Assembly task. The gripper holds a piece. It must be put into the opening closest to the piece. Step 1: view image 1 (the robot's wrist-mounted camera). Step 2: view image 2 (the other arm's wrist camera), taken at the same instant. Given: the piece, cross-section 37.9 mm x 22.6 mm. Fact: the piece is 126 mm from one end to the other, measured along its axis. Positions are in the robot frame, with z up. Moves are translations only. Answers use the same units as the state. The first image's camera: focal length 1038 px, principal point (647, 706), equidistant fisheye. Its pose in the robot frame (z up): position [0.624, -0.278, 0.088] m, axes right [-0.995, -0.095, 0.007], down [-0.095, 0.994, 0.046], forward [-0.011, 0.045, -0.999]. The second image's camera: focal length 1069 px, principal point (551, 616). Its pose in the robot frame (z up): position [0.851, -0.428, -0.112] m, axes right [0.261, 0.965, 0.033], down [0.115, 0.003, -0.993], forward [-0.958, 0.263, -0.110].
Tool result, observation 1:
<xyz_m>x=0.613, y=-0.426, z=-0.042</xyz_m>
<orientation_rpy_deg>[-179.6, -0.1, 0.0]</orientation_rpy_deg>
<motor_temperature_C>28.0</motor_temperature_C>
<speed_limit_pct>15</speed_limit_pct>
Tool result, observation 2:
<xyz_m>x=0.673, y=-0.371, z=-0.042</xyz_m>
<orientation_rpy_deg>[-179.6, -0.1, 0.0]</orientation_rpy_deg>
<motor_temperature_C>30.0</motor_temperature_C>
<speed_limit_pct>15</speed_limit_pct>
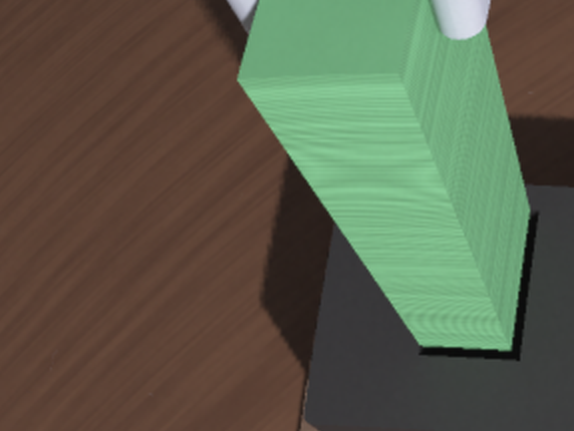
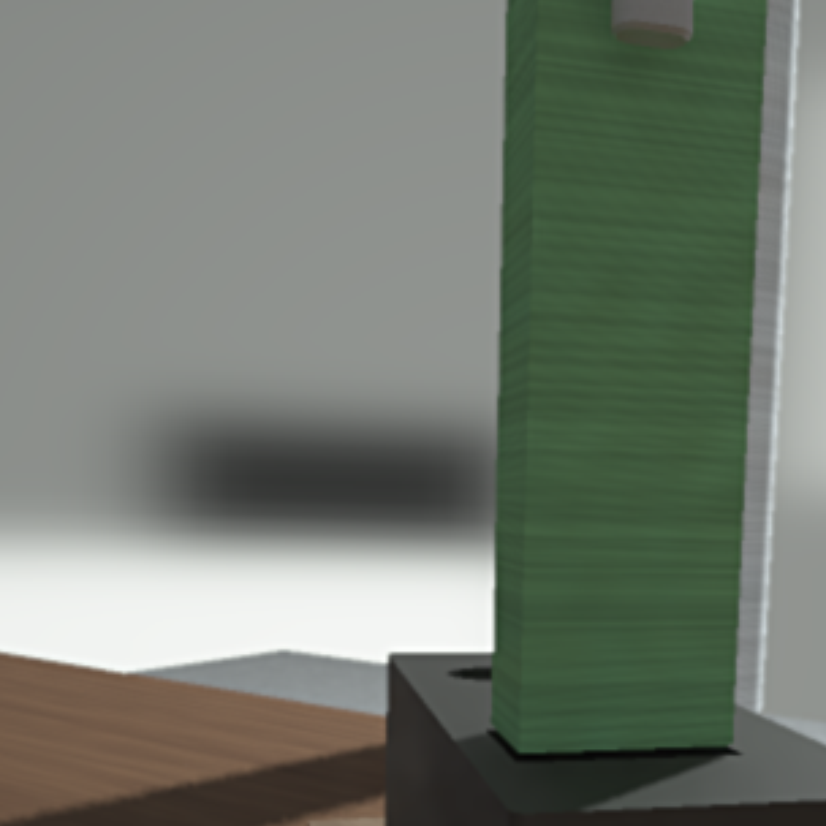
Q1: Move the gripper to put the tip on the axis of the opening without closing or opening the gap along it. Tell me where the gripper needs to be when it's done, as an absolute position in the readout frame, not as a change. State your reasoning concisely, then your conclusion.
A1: Now at x=0.673, y=-0.371, z=-0.042
Move by x=-0.001, y=0.001, z=0.000
x: 0.673 - 0.001 = 0.672
y: -0.371 + 0.001 = -0.370
z: -0.042 + 0.000 = -0.042
=> x=0.672, y=-0.370, z=-0.042
